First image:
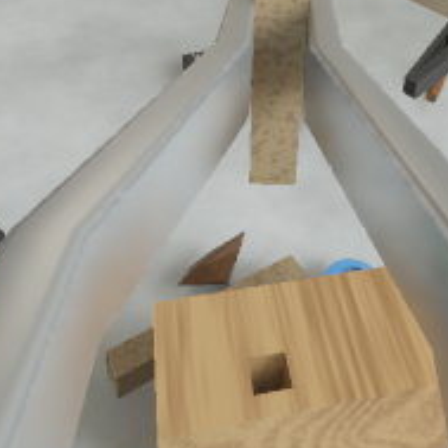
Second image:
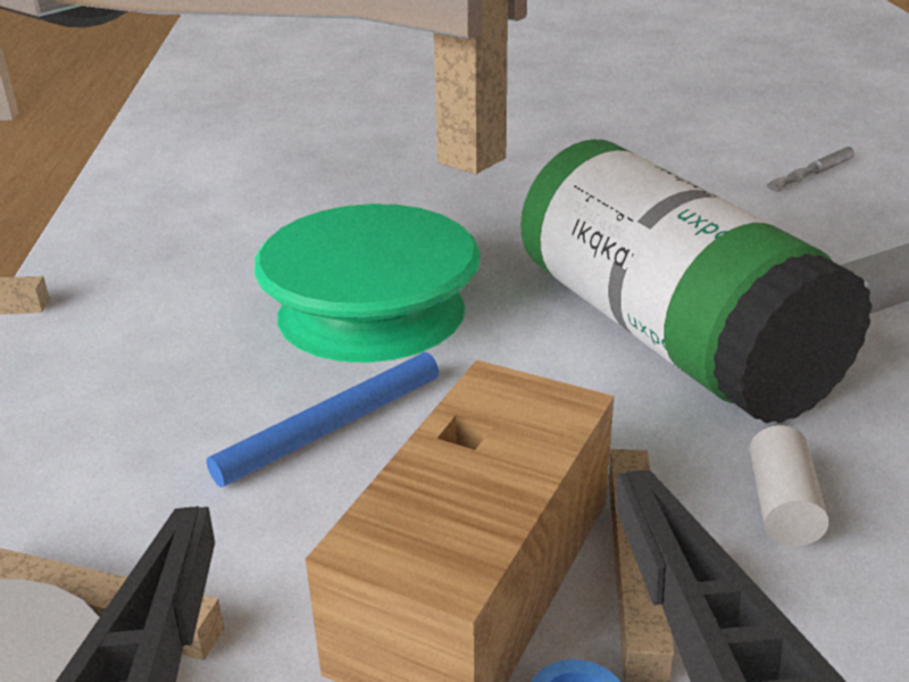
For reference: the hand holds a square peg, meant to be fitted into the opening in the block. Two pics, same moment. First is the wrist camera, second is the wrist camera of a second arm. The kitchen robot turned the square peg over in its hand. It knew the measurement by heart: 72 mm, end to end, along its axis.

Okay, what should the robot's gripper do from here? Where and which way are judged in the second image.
Roll the square peg 12° counterclockwise, as seen from its tail end. Move the square peg 2 mm left and 1 mm towards the camera. Then slide it straight in.

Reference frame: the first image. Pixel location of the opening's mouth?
(269, 373)

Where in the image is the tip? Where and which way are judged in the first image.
(272, 169)

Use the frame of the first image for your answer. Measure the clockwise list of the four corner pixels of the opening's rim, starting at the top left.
(247, 358), (284, 351), (292, 388), (253, 395)

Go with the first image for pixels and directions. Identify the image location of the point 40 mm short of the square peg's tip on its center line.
(280, 18)

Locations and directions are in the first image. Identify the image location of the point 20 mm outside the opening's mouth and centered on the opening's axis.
(272, 324)

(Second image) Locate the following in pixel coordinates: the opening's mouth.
(465, 432)

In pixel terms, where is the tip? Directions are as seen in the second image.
(471, 161)

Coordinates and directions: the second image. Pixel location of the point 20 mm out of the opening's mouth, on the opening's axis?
(464, 365)

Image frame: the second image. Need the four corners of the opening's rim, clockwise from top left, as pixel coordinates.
(455, 414), (493, 426), (475, 450), (436, 438)

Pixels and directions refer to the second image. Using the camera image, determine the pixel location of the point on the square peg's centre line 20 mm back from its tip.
(471, 67)

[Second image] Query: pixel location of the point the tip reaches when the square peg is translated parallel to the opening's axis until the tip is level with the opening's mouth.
(474, 430)

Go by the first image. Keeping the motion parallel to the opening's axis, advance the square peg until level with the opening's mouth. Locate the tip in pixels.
(262, 368)

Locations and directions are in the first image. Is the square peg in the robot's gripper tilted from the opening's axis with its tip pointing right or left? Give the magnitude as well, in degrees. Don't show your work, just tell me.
0°
